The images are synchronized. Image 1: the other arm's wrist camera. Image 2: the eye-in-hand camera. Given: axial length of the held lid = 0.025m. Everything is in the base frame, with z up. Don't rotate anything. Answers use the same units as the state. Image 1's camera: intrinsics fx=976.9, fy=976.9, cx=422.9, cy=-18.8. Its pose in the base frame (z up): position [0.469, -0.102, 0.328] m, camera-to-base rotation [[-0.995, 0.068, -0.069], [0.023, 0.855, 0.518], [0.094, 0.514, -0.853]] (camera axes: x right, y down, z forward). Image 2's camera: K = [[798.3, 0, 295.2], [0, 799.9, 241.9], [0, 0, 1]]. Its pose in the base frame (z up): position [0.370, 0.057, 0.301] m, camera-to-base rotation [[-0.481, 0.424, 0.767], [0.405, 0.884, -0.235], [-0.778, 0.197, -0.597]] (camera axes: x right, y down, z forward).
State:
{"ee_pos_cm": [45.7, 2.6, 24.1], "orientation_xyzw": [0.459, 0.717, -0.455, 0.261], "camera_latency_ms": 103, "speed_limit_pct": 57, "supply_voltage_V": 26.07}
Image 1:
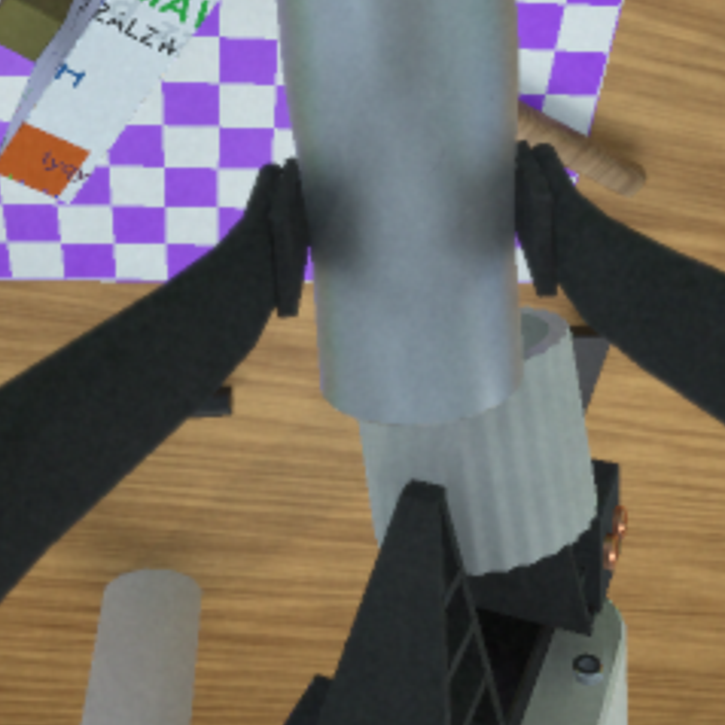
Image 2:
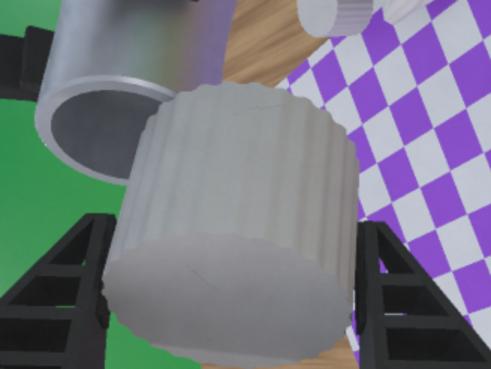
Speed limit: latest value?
57%
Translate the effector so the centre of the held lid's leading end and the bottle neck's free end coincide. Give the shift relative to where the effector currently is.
[0.6, -1.0, 1.4]
